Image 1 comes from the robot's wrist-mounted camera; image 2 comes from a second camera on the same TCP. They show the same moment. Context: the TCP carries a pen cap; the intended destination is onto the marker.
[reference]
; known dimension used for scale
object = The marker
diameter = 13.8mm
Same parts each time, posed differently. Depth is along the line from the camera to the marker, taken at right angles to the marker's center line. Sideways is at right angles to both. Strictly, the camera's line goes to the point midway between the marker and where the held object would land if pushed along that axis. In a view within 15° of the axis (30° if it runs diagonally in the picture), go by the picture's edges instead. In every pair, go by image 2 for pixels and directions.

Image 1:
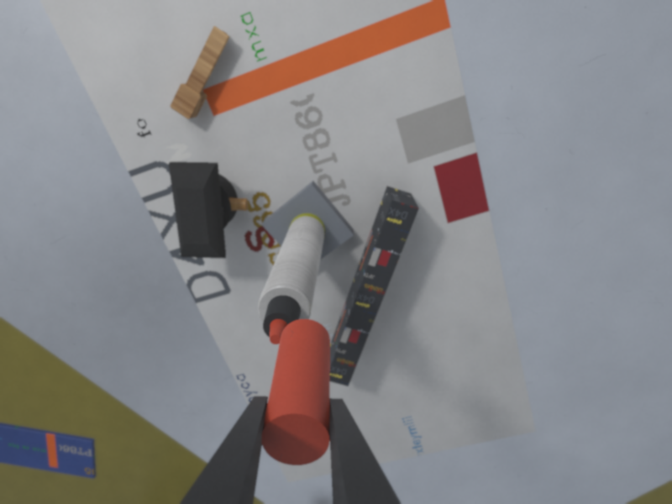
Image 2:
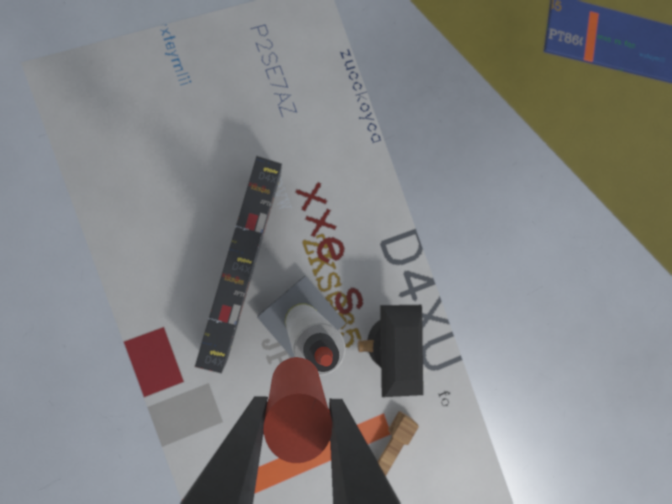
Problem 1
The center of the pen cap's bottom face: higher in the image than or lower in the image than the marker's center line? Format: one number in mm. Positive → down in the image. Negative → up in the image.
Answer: 5.2

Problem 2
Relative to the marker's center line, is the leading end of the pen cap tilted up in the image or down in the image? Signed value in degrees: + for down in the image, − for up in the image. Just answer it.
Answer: 0

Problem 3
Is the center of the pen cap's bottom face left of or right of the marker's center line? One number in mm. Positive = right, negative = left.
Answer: -11.5

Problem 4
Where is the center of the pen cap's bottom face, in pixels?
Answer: [295, 381]

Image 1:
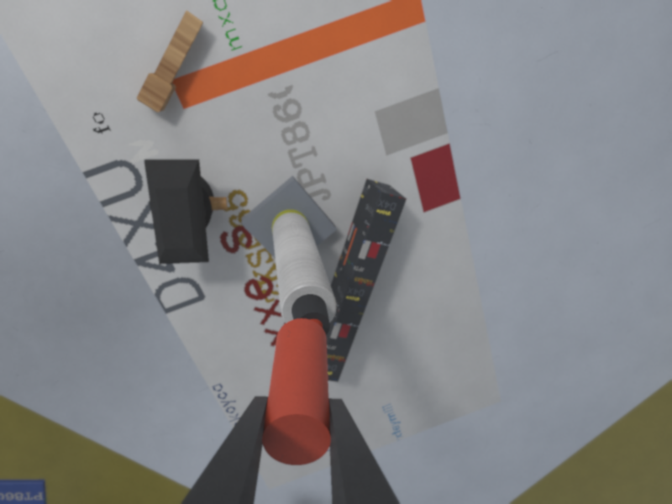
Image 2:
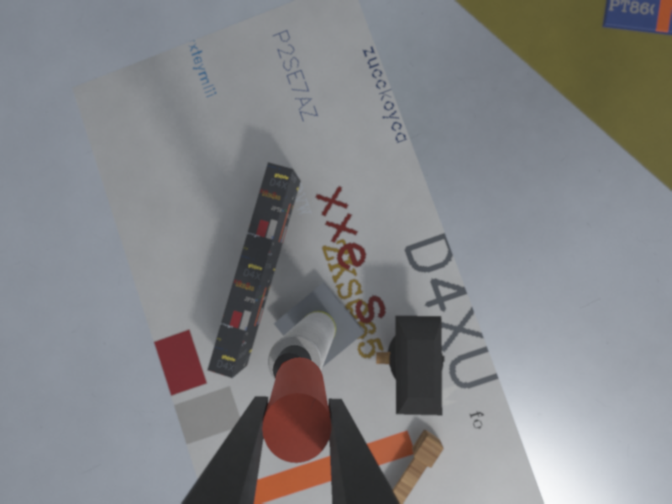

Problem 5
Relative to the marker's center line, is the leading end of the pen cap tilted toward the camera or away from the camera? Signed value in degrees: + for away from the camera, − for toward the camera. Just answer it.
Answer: 4

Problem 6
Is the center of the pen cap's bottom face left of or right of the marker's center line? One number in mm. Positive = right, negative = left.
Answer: 5.2

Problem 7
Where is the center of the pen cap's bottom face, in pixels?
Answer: [299, 381]

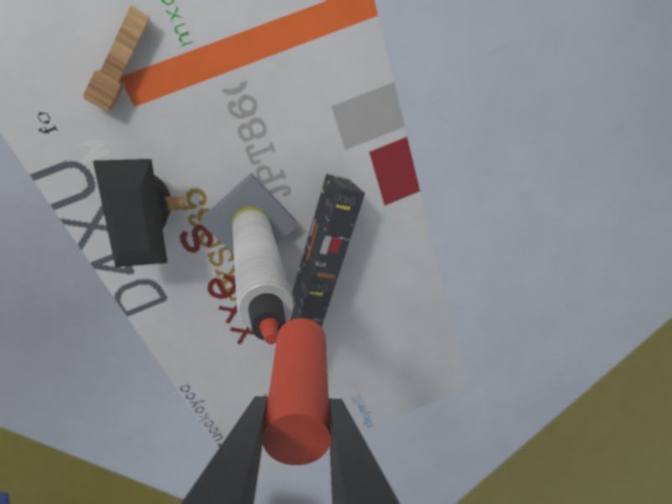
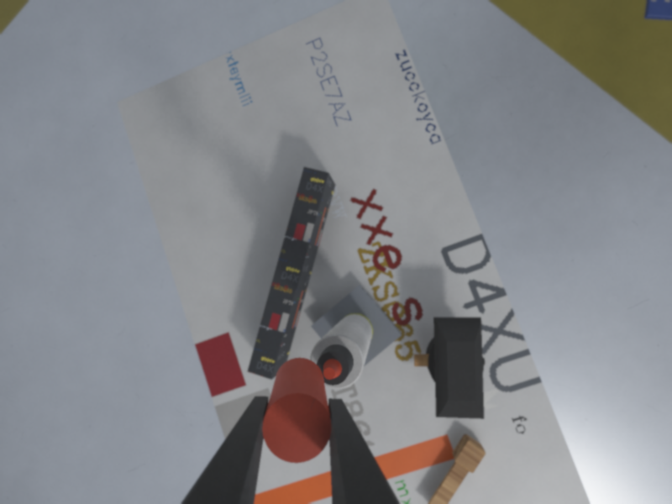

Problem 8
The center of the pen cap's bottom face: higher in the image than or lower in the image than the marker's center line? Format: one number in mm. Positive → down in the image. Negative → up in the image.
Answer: 2.1

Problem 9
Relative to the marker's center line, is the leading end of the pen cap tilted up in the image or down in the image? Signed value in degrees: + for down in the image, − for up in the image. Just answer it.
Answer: -1

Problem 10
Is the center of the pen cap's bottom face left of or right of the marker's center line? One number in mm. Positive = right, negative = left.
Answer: -9.7

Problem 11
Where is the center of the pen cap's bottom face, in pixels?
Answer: [299, 381]
